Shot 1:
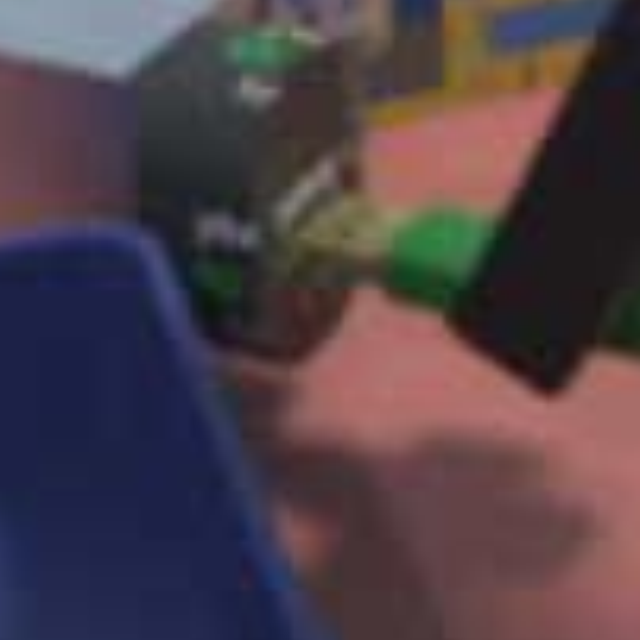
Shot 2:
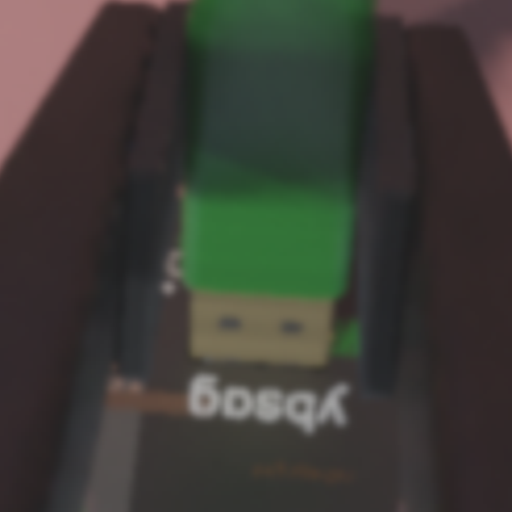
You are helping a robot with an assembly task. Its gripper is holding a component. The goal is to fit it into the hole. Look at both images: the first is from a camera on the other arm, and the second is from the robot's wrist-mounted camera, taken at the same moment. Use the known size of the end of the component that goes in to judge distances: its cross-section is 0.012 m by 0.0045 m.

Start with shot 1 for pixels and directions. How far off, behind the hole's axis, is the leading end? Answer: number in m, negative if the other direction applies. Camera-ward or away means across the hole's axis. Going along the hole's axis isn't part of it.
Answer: 0.0000

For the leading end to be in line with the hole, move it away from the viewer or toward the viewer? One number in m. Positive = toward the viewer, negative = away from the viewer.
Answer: 0.0000

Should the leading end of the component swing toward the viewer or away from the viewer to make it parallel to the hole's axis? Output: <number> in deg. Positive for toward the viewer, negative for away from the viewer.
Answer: 0

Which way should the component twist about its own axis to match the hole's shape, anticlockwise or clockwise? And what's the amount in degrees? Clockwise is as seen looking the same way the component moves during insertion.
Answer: 0 degrees
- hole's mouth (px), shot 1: [314, 230]
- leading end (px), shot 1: [315, 230]
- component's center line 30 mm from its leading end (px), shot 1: [548, 283]
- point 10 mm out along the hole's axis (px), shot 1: [389, 247]
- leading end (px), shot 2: [260, 340]
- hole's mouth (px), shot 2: [260, 341]
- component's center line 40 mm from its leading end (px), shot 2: [281, 41]
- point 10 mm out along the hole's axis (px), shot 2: [265, 275]
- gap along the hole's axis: 0.0002 m
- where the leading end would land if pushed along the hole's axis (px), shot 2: [260, 341]
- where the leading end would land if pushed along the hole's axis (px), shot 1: [314, 230]
